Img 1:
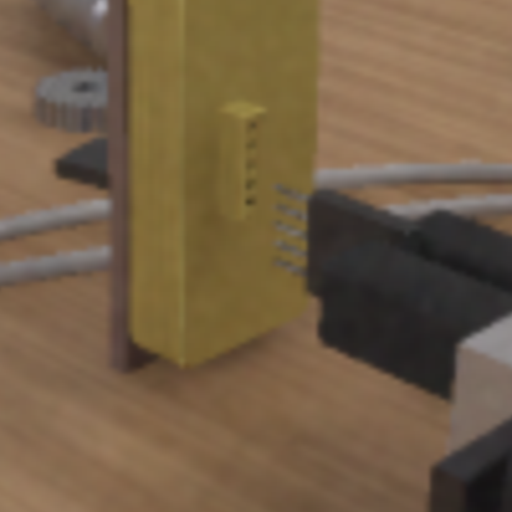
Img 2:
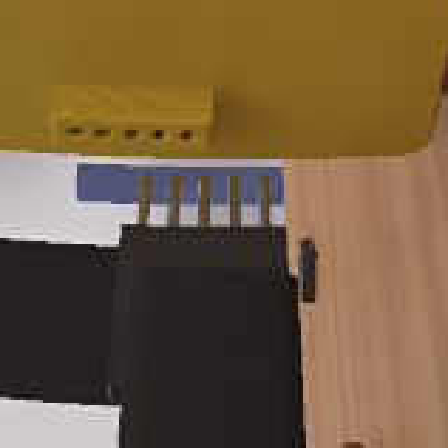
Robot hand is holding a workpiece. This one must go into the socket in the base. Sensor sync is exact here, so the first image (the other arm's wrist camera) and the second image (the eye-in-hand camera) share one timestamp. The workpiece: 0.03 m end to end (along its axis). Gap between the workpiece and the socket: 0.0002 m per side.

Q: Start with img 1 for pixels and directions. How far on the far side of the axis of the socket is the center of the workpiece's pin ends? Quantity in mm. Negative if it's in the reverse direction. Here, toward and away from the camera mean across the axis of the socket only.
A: 4

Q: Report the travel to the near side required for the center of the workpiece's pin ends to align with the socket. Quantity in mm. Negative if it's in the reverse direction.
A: 4

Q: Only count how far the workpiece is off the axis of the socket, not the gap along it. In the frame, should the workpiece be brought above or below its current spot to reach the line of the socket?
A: Above

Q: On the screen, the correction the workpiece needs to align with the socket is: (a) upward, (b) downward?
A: (a) upward
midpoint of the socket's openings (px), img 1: (251, 165)
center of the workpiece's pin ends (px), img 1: (276, 224)
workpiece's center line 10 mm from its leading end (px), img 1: (319, 242)
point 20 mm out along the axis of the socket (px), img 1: (337, 198)
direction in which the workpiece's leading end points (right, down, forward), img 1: [-0.66, -0.31, 0.69]
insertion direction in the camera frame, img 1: [-0.66, -0.31, 0.69]
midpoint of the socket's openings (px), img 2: (131, 135)
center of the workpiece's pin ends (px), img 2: (205, 177)
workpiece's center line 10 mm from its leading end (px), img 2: (203, 243)
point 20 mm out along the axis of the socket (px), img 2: (120, 264)
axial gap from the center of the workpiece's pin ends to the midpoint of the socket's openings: 6 mm
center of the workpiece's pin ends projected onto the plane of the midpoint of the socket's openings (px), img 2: (205, 138)
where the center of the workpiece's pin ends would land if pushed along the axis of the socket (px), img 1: (249, 213)

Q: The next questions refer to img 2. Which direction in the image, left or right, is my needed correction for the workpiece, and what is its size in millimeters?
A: Left, 9 mm

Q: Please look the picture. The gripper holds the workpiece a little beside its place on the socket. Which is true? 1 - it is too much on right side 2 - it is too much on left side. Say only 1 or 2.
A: 1
